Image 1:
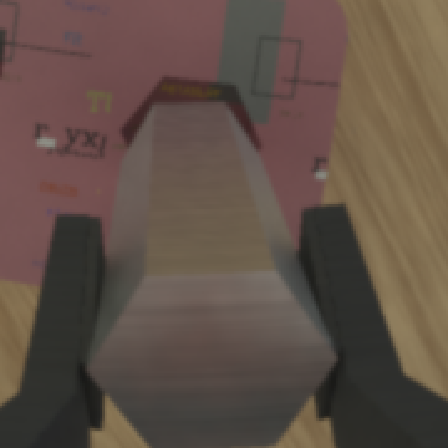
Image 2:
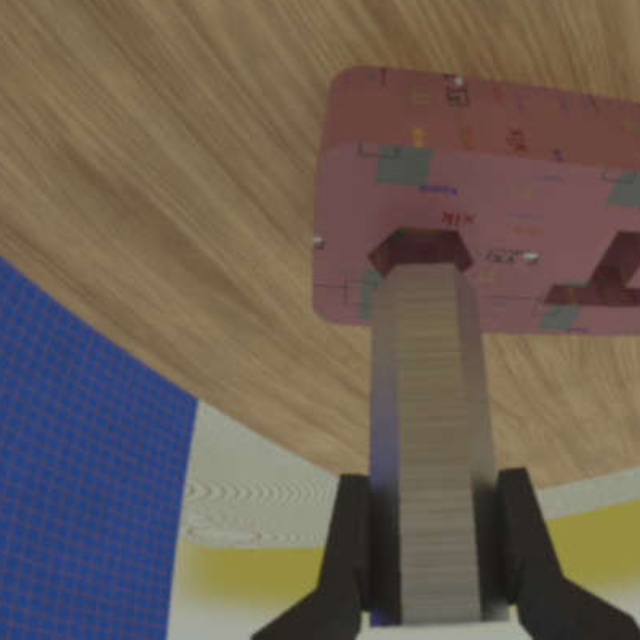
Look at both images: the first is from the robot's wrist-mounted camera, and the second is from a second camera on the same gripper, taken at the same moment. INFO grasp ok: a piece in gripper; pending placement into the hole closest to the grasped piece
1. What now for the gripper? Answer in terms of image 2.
Twist the piece 9° clockwise, as seen from its rear end. Move the piece 1.0 mm away from the camera. Then guide it straight in.
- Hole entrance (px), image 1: [191, 139]
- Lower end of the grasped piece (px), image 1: [191, 159]
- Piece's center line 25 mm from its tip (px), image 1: [195, 200]
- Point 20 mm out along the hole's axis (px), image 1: [194, 167]
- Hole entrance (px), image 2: [421, 260]
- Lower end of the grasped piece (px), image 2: [424, 292]
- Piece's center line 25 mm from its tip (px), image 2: [428, 376]
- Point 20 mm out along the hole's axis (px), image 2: [423, 320]
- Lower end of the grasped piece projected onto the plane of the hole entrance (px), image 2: [422, 257]
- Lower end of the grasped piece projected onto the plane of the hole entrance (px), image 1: [189, 144]
